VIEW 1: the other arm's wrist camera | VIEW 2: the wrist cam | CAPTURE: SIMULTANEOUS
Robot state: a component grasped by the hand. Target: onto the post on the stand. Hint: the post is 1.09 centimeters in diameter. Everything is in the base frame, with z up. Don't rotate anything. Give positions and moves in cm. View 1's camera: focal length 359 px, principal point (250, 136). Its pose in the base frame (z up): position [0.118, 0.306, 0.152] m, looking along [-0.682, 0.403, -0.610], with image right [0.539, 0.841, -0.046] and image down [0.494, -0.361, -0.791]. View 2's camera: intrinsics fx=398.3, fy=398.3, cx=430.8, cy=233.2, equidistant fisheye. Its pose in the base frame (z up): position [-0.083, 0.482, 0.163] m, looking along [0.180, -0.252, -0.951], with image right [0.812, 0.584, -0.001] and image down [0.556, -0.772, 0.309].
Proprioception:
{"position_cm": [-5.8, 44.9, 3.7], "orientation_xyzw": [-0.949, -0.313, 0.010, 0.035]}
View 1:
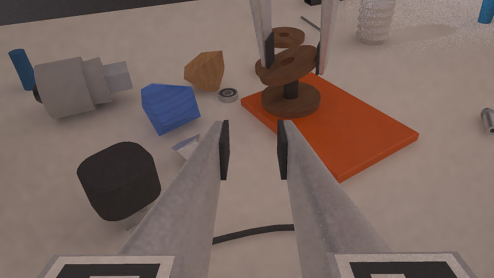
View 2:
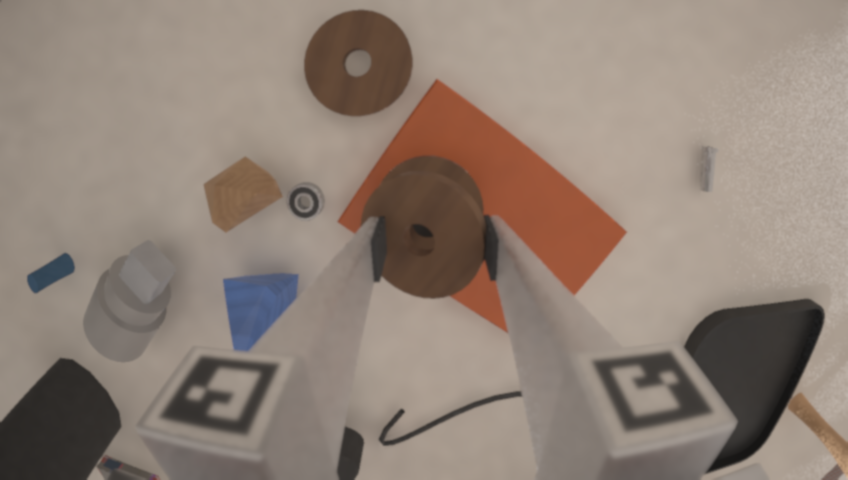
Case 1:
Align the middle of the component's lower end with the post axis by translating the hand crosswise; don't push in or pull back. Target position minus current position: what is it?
[0.0, 0.2, 0.0]
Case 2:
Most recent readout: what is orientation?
[-0.949, -0.313, 0.010, 0.035]
